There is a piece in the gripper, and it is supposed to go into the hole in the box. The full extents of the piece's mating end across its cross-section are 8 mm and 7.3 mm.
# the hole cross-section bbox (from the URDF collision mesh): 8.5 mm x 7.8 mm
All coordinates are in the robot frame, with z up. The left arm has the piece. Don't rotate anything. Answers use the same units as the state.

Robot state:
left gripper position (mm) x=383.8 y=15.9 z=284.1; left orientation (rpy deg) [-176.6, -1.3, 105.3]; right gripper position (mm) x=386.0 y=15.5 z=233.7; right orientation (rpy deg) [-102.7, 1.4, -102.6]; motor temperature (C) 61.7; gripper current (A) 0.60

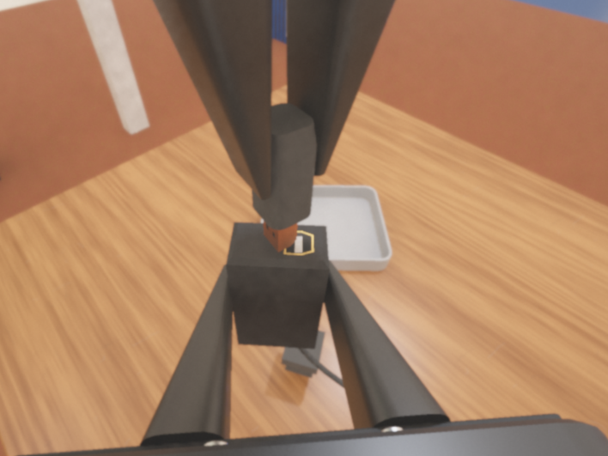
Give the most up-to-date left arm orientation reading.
[-176.6, -1.3, 105.3]
